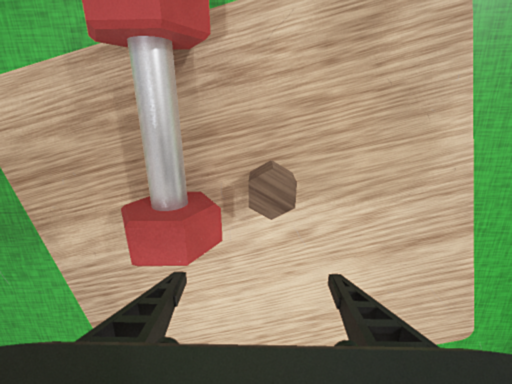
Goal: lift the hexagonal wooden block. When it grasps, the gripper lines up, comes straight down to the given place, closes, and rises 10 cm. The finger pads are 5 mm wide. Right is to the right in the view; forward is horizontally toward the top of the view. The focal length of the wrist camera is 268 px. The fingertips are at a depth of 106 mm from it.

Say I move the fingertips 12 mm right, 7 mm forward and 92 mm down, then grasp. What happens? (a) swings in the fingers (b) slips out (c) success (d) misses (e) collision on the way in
c
